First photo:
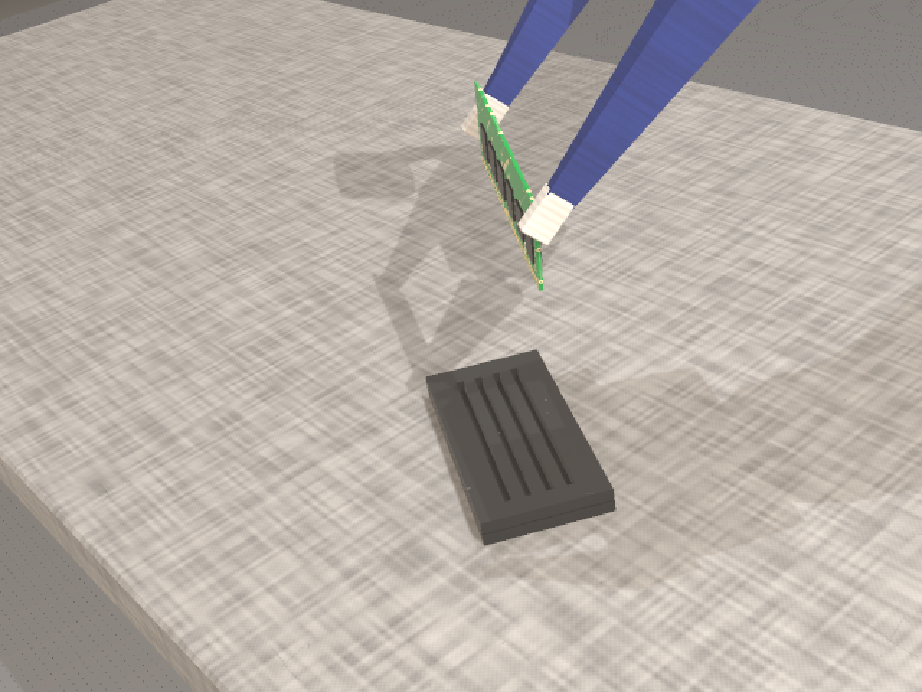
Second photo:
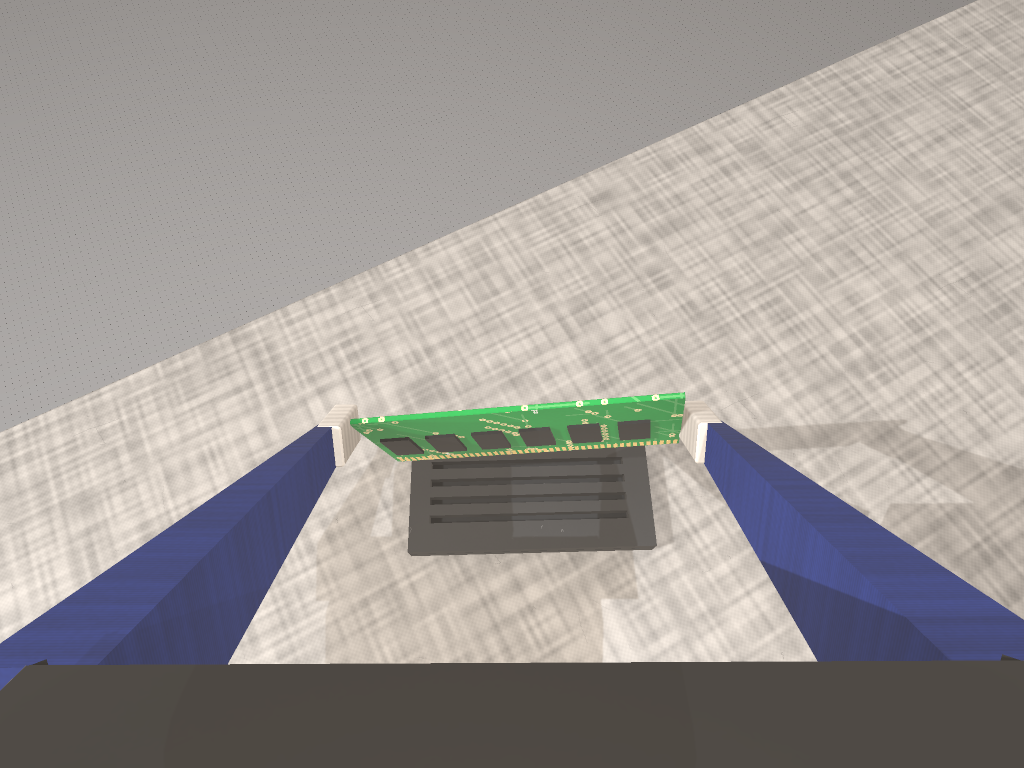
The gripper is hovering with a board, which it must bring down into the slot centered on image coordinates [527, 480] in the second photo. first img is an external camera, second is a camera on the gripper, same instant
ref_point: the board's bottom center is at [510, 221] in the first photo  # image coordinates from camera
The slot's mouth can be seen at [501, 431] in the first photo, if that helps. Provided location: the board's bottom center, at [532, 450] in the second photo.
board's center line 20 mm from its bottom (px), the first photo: [507, 179]
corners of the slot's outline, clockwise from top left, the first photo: [474, 379], [481, 377], [533, 493], [525, 495]
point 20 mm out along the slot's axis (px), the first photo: [495, 394]
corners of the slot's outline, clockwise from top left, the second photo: [431, 479], [623, 474], [623, 481], [431, 486]
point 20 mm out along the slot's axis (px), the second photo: [527, 468]
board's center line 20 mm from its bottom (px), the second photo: [521, 430]
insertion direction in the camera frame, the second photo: [0.01, 0.41, 0.91]
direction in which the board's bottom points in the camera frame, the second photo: [0.20, 0.39, 0.90]
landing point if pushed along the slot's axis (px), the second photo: [529, 516]
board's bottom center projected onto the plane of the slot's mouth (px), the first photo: [539, 422]

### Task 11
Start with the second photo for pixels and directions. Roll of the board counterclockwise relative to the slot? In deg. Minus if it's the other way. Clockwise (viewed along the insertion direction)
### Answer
-1

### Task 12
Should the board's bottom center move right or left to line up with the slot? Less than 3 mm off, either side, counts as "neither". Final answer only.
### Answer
neither

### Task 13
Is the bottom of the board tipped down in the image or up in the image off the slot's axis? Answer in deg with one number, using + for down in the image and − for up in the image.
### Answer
-1

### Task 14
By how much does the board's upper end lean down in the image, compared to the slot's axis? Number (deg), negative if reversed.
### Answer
+1

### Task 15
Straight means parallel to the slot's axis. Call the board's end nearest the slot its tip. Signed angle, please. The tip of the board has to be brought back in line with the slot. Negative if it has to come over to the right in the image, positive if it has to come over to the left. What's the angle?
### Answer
11°

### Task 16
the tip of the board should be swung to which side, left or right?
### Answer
left

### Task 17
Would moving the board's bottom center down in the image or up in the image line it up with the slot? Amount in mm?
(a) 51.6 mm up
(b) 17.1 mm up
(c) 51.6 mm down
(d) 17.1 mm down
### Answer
b

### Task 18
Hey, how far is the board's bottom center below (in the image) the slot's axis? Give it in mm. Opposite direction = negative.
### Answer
+17.1
